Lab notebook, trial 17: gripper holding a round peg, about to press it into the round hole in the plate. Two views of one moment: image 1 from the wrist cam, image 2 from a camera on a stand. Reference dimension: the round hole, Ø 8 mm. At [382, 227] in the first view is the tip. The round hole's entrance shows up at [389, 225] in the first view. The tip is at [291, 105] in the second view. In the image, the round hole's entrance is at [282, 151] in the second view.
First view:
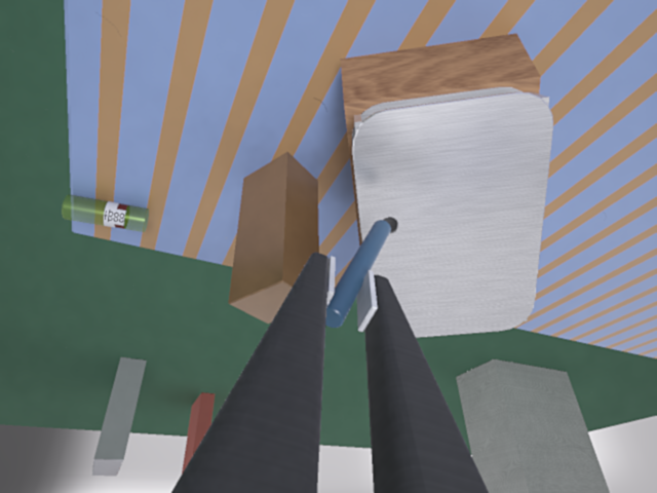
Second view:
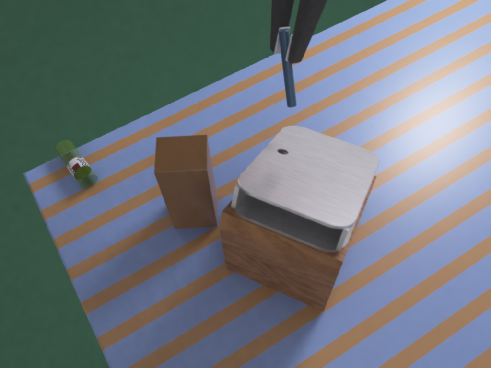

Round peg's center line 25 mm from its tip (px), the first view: [361, 263]
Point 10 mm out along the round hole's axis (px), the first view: [391, 235]
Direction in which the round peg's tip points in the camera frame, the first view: [0.36, -0.50, 0.79]
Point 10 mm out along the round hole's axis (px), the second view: [285, 139]
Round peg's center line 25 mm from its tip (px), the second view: [288, 71]
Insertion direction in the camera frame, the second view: [-0.17, 0.82, 0.55]
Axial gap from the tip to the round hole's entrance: 30 mm
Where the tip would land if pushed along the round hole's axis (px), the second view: [282, 142]
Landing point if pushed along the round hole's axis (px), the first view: [376, 199]
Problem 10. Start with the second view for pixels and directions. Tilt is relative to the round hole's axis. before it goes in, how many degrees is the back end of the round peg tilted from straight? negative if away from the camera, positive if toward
-2°
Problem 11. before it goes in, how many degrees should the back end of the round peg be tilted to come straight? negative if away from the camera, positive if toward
+2°
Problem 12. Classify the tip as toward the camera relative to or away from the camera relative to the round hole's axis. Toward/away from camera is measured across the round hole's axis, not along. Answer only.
Away
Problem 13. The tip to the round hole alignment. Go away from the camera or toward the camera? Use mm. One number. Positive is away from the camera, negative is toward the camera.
-14
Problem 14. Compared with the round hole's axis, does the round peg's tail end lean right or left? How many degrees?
19° left
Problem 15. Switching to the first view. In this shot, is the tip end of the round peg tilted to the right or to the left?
It's tilted to the right.
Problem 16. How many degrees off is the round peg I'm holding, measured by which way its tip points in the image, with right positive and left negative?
19°
